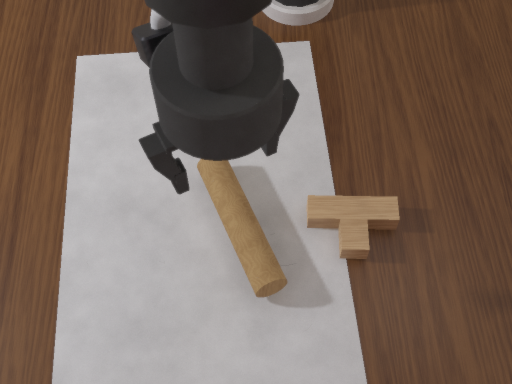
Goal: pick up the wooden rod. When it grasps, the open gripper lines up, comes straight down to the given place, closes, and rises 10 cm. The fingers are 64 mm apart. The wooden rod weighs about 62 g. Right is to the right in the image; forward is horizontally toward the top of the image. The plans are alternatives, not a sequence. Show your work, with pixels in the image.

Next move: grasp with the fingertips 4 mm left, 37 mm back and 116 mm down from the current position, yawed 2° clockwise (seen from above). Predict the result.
Open fingertips: (191, 287) and (258, 259)
Their height above the table: 15 mm
Way in: a finger hits the wooden rod at (256, 246).
Answer: A finger hits the wooden rod on the way in.

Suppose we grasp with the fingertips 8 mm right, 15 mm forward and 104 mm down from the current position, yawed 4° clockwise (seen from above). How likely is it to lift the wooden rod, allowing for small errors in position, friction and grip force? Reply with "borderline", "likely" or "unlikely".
Open fingertips: (206, 227) and (271, 203)
Their height above the table: 27 mm
Way in: clear.
The fingers overlap it by 4 mm from their tips.
They meet a corner or a slope.
That's too steep for friction to hold.
Answer: unlikely
